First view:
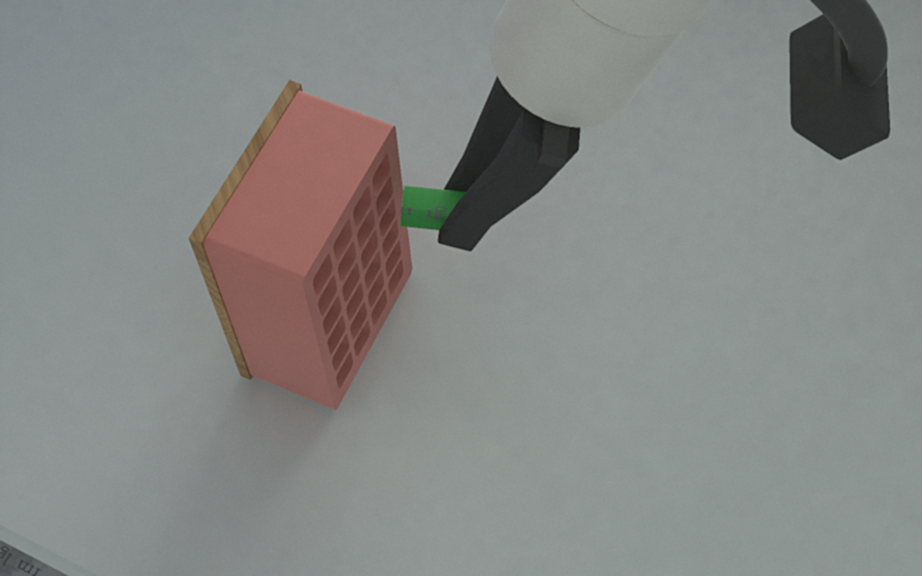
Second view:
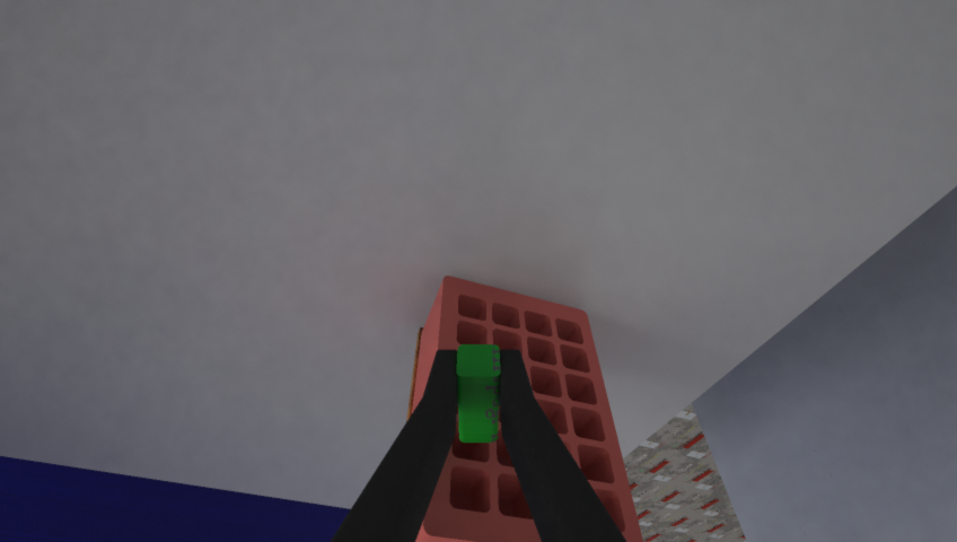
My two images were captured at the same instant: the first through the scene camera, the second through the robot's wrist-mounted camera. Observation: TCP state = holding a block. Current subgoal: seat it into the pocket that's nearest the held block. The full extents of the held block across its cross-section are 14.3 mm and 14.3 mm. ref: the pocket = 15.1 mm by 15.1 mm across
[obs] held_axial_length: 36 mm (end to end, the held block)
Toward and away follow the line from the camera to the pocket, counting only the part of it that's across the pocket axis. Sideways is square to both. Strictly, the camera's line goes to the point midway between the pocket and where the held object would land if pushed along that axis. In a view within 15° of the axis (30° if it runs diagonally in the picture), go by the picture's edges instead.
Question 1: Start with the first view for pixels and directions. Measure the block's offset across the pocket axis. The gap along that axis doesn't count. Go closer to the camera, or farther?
Closer.

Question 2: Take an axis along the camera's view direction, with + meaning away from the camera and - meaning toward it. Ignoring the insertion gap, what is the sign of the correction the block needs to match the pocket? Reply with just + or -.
-

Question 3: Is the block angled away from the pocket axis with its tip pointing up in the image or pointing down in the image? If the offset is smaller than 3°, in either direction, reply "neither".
Down

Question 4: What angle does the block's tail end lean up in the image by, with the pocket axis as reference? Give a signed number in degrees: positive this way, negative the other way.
15

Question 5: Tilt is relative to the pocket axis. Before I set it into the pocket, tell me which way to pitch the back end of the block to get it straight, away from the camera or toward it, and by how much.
Toward the camera by 13°

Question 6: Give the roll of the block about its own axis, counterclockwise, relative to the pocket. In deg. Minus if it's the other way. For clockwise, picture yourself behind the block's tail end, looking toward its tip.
-1

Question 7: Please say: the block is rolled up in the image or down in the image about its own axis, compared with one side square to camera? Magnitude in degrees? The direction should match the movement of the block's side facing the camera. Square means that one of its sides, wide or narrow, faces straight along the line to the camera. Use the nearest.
32° up
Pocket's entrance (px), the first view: (384, 196)
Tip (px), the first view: (402, 205)
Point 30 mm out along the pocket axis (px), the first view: (446, 220)
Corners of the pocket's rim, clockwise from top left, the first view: (390, 174), (393, 192), (378, 219), (375, 201)
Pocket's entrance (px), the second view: (471, 441)
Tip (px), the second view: (478, 425)
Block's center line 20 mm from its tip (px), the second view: (478, 391)
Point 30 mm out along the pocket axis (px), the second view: (498, 399)
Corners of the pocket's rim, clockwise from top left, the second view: (453, 420), (488, 426), (489, 463), (451, 456)
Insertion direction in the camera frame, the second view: [-0.33, 0.71, 0.62]
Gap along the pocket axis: 9 mm
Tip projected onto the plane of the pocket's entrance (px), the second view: (471, 436)
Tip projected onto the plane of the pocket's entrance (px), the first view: (384, 199)

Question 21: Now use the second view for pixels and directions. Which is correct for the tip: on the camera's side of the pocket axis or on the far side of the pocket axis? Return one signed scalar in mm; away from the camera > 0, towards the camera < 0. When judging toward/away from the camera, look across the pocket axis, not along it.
2

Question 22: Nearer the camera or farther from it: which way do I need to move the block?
Nearer the camera.
